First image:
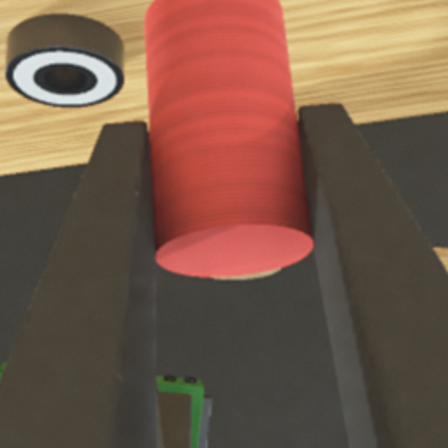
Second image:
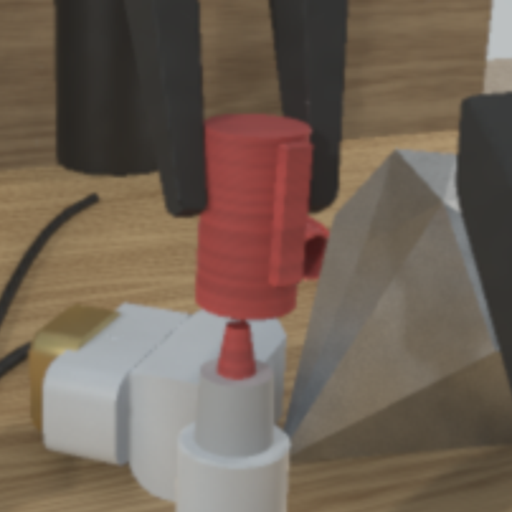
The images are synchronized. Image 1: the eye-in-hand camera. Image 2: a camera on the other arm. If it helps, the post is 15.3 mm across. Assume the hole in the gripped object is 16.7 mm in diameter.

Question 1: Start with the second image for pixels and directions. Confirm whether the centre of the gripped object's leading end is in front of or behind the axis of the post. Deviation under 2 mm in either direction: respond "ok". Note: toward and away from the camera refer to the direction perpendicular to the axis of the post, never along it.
behind
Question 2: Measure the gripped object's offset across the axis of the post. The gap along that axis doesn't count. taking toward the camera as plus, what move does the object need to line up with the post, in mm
+5.3 mm
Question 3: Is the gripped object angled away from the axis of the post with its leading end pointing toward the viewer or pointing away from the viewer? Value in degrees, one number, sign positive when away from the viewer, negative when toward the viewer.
-1
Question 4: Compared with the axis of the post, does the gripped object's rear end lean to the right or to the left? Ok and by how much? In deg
right, 1 degree
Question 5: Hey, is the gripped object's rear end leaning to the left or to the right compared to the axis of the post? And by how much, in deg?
right, 1 degree
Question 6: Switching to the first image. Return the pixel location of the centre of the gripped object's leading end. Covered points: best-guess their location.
(213, 20)
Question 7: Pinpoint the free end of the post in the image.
(196, 27)
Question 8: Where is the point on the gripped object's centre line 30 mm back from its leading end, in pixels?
(231, 222)
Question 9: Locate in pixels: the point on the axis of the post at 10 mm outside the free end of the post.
(199, 87)
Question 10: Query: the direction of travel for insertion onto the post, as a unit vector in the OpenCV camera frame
[-0.06, -0.94, 0.35]
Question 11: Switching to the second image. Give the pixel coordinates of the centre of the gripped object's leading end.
(245, 302)
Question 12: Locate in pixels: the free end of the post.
(238, 324)
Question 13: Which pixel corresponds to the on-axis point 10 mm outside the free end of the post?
(240, 274)
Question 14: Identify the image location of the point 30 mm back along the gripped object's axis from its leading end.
(255, 147)
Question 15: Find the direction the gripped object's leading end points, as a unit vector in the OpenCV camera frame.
[-0.05, 0.94, 0.35]
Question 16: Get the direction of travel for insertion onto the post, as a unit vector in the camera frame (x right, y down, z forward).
[-0.02, 0.93, 0.37]
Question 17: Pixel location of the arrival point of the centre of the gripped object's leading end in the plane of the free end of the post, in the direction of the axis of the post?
(245, 314)
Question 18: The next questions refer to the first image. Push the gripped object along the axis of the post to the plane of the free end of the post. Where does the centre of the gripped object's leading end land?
(212, 5)
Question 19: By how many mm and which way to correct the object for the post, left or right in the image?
2.5 mm left
